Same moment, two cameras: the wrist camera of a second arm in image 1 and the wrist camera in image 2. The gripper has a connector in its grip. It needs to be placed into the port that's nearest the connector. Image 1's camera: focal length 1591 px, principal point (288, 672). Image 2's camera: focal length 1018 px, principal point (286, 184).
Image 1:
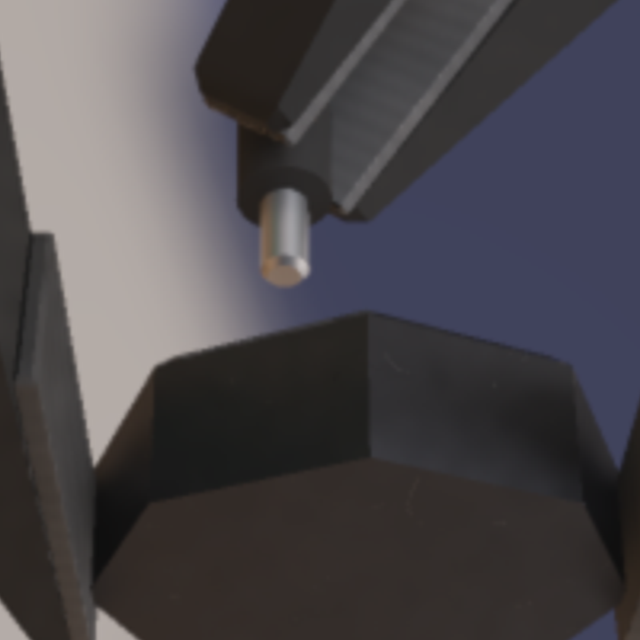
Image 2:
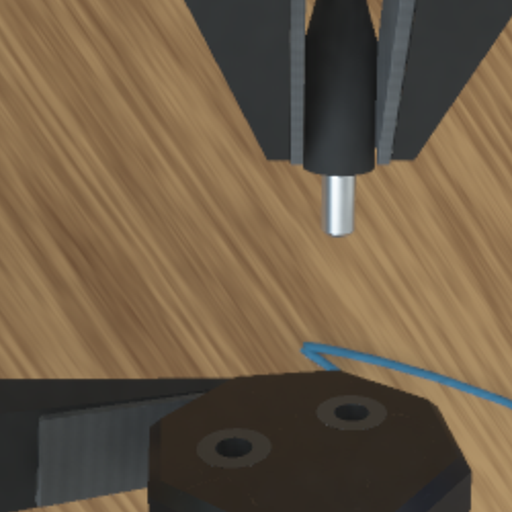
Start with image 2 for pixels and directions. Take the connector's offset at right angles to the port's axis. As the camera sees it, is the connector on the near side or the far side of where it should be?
the far side

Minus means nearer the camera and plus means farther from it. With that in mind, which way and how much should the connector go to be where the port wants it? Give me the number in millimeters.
-3.8 mm

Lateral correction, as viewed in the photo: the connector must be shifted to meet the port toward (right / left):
Right

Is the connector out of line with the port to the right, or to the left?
left
